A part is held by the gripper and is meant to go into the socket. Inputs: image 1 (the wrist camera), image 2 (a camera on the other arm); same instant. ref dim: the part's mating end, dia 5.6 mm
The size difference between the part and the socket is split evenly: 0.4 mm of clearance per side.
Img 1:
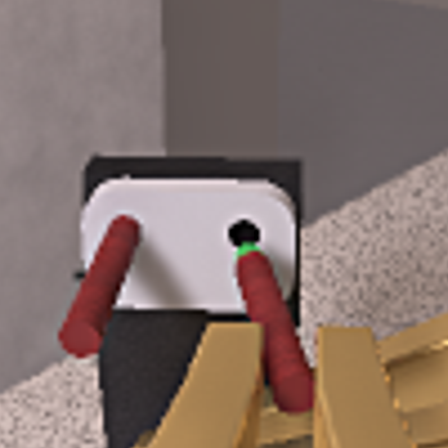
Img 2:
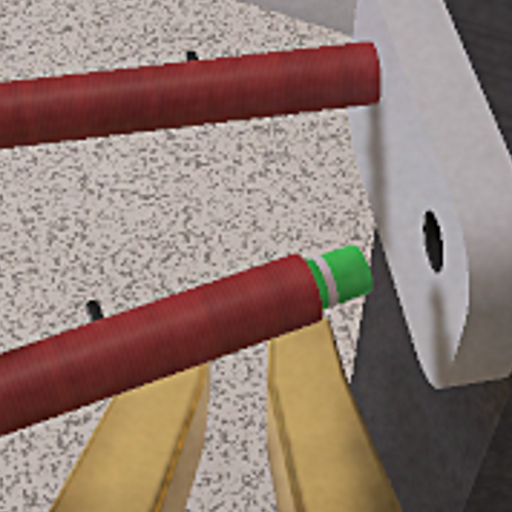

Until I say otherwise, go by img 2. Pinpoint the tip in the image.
(361, 268)
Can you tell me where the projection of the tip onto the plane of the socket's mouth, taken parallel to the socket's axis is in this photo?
(435, 257)
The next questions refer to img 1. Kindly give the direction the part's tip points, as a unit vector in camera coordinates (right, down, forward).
[-0.24, -0.44, 0.87]
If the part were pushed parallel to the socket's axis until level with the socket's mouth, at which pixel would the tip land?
(250, 238)
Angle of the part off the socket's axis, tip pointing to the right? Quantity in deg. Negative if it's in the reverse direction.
-12
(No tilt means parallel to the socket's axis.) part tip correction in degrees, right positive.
12
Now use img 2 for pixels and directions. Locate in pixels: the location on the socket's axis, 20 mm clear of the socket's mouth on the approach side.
(248, 268)
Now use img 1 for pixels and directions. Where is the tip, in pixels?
(248, 255)
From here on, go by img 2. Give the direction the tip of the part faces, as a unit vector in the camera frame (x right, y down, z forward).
[0.91, -0.31, 0.27]
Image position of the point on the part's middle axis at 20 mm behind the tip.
(182, 331)
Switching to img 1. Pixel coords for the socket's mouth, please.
(244, 234)
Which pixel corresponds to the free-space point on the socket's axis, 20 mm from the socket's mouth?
(236, 276)
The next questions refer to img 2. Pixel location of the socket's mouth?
(433, 241)
